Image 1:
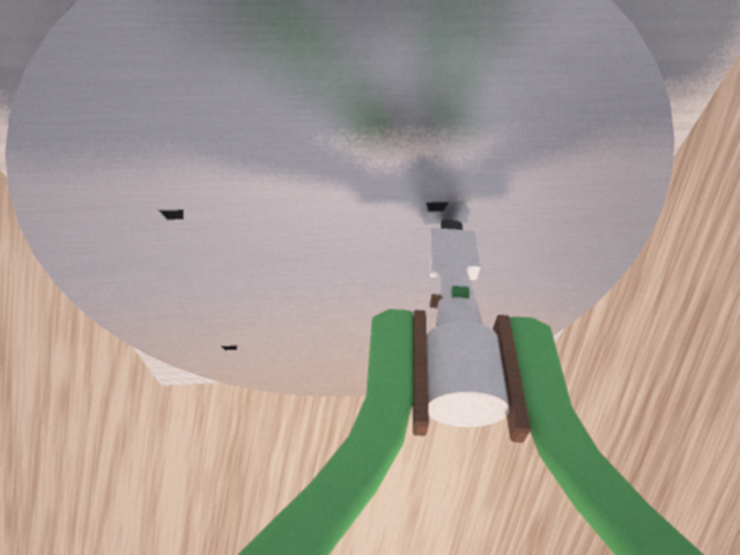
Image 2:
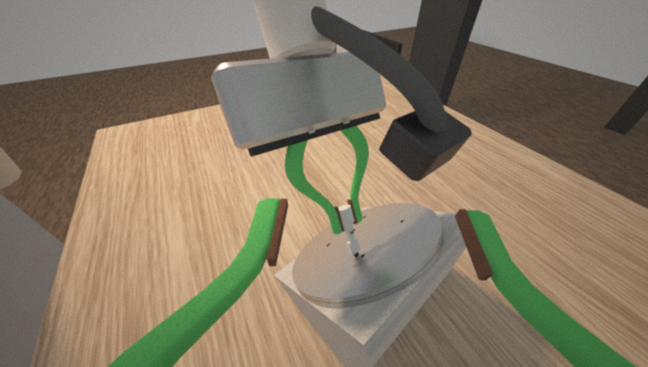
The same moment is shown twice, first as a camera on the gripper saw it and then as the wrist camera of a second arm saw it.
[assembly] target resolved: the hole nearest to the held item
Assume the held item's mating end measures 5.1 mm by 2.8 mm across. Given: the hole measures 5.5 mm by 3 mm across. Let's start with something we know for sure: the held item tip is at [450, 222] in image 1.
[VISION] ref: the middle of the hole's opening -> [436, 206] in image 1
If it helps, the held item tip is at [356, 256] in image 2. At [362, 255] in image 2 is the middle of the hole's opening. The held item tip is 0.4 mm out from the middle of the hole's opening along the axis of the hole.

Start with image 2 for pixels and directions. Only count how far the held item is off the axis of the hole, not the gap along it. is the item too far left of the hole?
yes
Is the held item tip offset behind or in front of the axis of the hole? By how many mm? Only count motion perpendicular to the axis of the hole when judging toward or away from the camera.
2 mm behind
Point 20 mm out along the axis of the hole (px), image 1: [452, 274]
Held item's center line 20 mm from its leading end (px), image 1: [455, 284]
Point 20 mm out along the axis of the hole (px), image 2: [354, 236]
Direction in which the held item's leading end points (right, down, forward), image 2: [0.26, 0.94, 0.21]
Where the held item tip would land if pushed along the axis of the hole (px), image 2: [356, 257]
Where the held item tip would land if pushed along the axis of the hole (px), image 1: [449, 221]
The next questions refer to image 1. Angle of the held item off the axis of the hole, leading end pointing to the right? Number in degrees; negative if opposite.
6
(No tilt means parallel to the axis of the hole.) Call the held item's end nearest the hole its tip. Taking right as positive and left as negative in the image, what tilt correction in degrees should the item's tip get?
-6°
